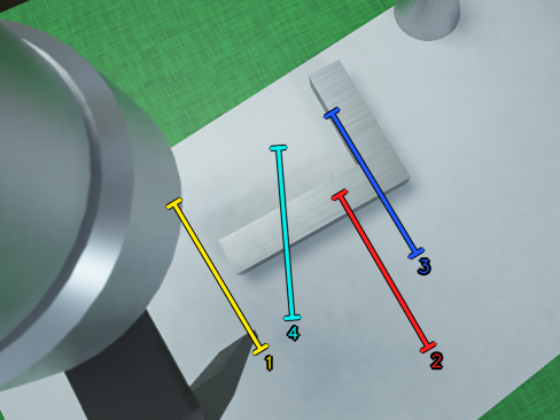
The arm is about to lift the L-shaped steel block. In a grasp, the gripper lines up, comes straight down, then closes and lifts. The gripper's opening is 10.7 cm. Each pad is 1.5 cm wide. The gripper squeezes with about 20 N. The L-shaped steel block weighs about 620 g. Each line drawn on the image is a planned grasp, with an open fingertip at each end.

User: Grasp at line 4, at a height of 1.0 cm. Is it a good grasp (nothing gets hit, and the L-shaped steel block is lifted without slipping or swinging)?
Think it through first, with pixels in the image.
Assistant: Open fingertips: [278, 147] and [292, 317]
Way in: clear.
The fingers overlap it by 0.8 cm from their tips.
Width at the pads: 3.1 cm
Once gripped, the pads press on it about 15° from head-on.
Weight: about 620 g
Center of mass: [329, 174], 4.4 cm horizontally from the middle of where it's gripped
That's more twist than the pads can resist.
Answer: No
